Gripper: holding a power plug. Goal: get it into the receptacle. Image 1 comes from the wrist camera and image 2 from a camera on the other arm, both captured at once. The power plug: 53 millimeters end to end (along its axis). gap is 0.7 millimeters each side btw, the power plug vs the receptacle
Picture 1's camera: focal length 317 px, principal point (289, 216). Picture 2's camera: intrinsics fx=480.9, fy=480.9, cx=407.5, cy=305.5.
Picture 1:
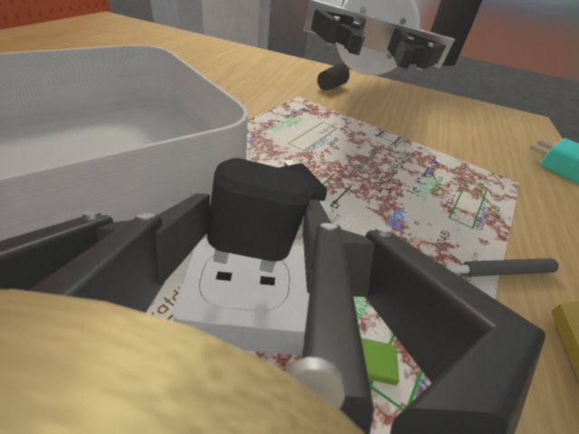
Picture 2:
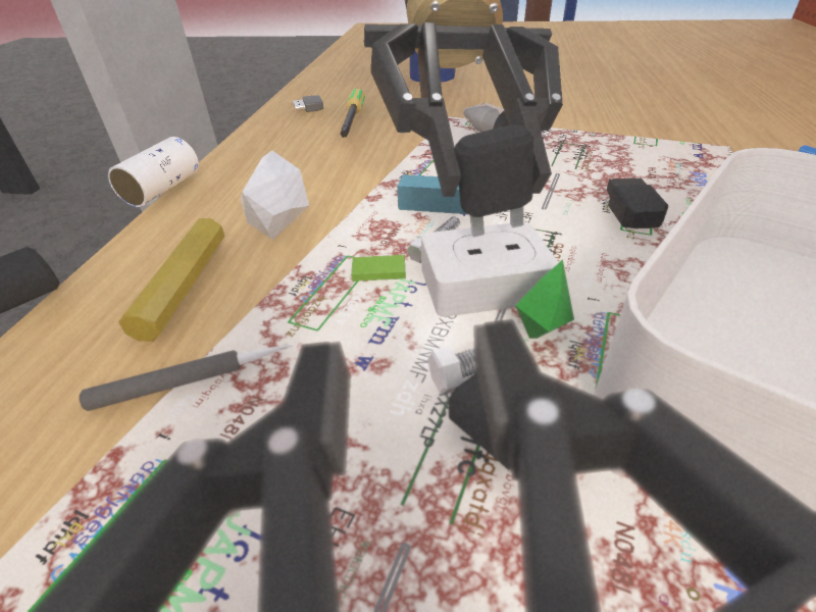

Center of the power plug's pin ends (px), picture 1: (243, 264)
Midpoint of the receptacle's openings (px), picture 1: (245, 278)
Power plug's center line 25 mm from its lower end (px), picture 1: (252, 228)
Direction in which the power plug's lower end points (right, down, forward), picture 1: [-0.25, 0.72, 0.65]
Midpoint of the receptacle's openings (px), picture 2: (493, 249)
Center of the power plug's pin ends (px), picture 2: (497, 230)
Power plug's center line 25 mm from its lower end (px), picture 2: (495, 189)
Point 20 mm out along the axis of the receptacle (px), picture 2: (496, 217)
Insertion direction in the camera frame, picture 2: [0.03, 0.77, 0.64]
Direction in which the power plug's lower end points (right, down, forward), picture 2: [0.16, 0.74, 0.66]
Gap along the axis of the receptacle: 11.7 mm
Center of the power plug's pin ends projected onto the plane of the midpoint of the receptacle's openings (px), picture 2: (495, 248)
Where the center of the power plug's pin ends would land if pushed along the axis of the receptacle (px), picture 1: (242, 279)

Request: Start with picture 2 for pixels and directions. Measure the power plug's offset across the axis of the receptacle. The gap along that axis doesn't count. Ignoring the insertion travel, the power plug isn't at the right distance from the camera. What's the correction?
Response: Bring it closer to the camera.

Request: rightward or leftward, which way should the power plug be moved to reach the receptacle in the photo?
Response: leftward

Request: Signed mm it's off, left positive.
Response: -1.0 mm

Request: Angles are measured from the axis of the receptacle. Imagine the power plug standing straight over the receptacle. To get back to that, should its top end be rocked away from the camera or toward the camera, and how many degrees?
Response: Away from the camera, 3 degrees.

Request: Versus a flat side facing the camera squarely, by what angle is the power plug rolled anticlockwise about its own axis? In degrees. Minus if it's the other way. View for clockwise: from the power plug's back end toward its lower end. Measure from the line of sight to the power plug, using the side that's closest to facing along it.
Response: 17

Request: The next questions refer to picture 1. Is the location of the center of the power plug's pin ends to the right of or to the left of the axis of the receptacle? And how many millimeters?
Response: 1.5 mm left

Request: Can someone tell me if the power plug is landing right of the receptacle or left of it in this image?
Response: It's landing left of it.
